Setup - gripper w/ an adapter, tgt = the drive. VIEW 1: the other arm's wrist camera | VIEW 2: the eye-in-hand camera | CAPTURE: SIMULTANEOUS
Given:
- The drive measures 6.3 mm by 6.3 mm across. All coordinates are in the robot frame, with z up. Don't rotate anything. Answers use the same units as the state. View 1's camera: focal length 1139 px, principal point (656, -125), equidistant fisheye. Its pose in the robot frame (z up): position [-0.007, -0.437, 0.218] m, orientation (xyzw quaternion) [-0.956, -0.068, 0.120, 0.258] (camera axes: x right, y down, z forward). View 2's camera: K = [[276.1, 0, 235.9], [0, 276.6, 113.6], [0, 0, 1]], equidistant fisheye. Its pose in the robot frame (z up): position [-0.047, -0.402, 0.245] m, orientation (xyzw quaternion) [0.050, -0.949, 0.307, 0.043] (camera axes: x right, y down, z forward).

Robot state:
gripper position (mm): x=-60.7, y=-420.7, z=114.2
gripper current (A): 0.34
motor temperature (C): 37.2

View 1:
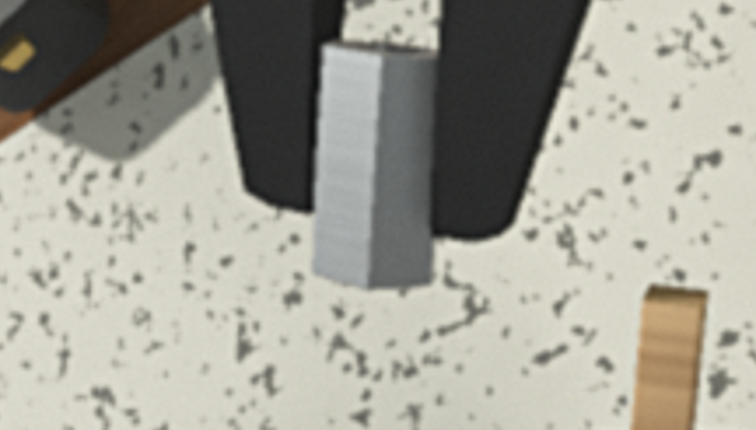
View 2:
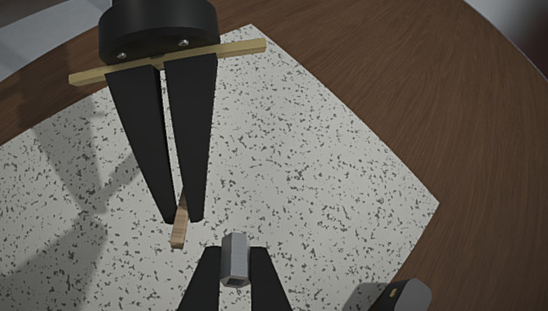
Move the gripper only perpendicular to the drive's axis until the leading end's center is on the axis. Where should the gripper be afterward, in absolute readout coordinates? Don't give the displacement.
x=-31.8, y=-415.5, z=103.8
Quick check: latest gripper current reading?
0.34 A
